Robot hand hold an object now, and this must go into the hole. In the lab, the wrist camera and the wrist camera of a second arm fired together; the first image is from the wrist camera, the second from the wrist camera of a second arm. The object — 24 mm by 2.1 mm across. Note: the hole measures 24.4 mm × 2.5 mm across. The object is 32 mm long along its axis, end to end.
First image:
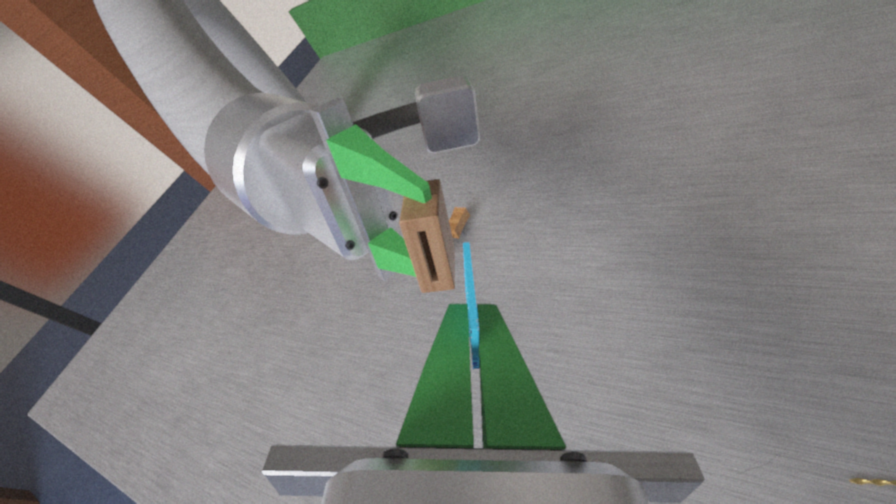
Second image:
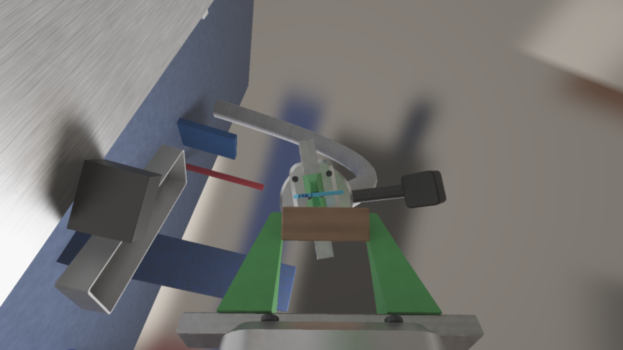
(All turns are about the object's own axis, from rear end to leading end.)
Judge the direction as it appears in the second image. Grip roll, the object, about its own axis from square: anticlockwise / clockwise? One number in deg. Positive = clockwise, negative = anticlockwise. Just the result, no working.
4

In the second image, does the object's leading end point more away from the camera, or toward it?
Toward

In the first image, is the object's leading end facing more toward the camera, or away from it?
Away
